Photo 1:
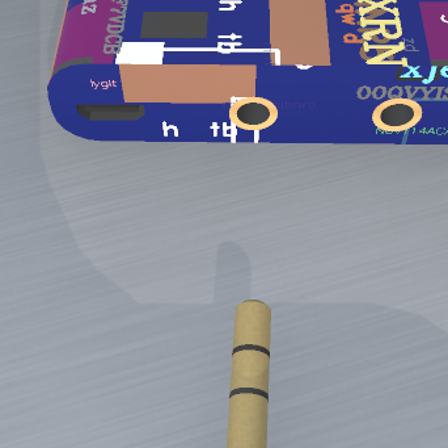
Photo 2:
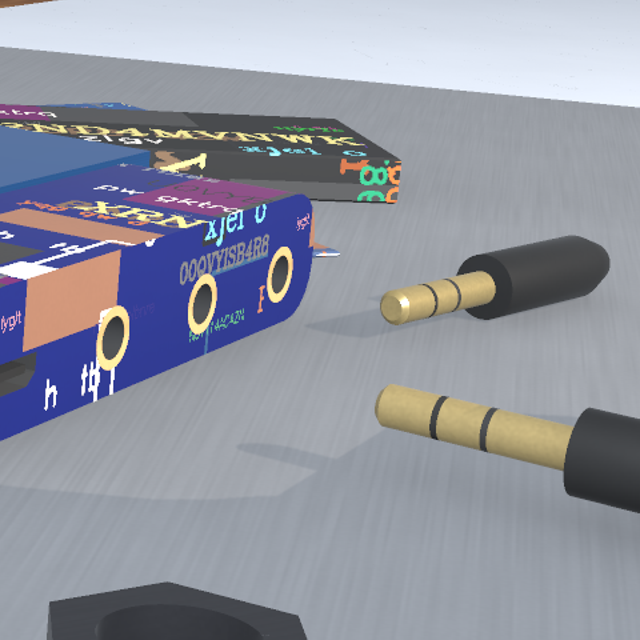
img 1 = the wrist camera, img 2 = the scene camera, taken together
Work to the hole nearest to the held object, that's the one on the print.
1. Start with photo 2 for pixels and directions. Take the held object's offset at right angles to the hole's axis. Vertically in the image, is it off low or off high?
Low

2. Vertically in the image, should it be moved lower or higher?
Higher

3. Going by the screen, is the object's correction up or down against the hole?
The correction is up on the screen.

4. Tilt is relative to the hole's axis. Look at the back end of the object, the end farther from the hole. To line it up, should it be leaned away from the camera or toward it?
Away

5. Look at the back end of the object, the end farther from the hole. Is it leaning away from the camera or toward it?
Toward it
